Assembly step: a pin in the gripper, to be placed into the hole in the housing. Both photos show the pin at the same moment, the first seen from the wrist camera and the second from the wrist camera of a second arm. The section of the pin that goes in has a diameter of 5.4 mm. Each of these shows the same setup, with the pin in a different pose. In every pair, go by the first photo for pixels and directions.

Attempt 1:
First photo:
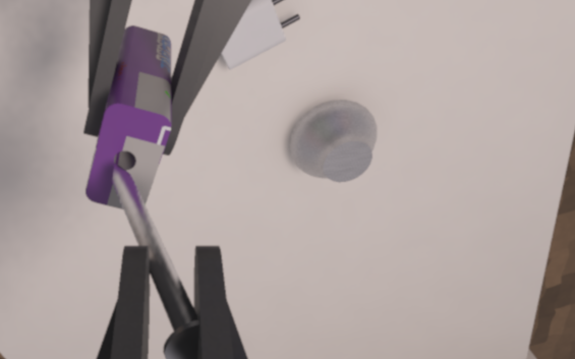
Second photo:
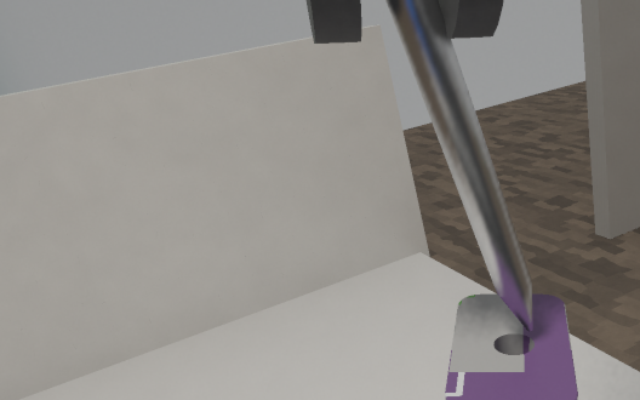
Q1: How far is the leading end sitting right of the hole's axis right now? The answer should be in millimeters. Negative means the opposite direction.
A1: -2.5
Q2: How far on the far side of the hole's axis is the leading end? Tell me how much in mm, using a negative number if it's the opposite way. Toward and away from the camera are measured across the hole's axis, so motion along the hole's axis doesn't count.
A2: 0.5
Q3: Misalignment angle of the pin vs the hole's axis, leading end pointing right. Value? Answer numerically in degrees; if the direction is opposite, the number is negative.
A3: -18
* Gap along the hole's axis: 2.1 mm

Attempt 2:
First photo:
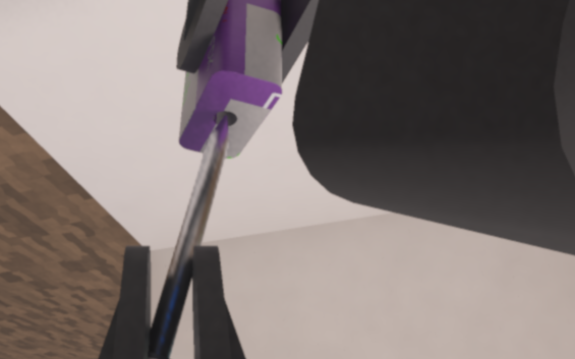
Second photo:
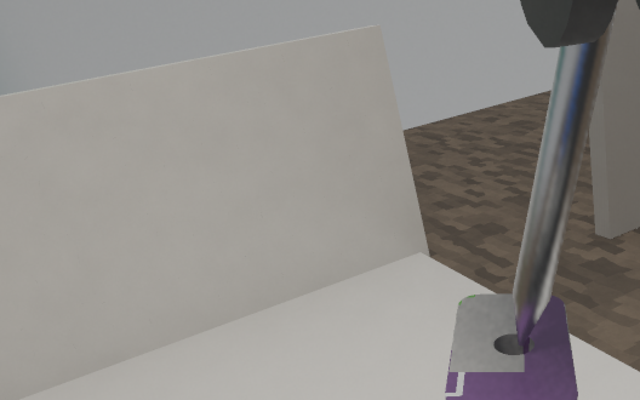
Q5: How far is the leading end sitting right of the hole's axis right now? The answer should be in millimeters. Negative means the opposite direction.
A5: 0.1
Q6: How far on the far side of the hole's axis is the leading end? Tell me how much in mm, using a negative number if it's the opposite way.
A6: -3.3
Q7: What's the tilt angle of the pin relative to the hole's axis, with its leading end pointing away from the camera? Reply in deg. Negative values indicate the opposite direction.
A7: 1
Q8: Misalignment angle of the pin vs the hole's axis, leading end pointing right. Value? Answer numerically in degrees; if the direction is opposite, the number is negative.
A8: 10
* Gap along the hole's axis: 1.9 mm

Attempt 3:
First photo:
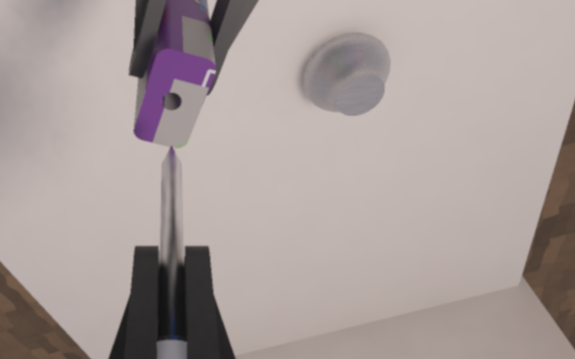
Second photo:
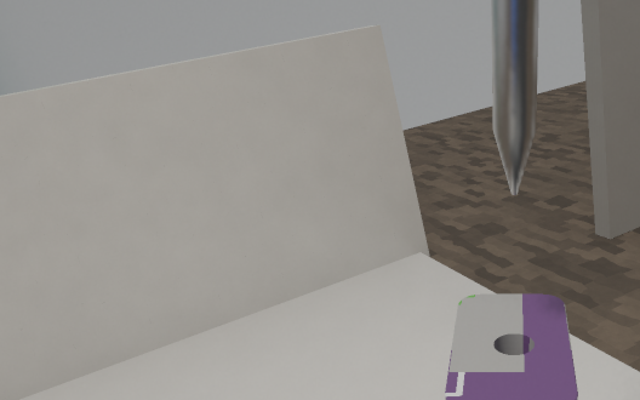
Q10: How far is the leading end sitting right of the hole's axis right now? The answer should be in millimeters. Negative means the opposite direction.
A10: 0.0
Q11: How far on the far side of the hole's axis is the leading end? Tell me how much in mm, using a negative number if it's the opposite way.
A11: 0.0
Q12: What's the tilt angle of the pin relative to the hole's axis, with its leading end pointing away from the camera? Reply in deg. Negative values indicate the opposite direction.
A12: 0
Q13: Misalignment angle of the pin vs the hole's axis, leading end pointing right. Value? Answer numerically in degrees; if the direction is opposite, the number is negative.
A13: 0
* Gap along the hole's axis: 23.5 mm
